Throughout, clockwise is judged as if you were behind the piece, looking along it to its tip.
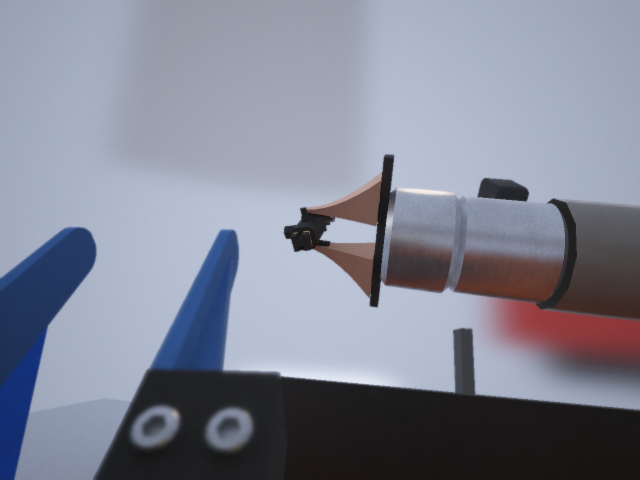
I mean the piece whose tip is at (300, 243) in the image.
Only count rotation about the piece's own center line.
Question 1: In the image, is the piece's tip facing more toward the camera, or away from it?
Toward
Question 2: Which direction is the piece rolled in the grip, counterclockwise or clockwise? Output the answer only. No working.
Clockwise
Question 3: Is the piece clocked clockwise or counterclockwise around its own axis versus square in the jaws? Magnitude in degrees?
Clockwise, 13°
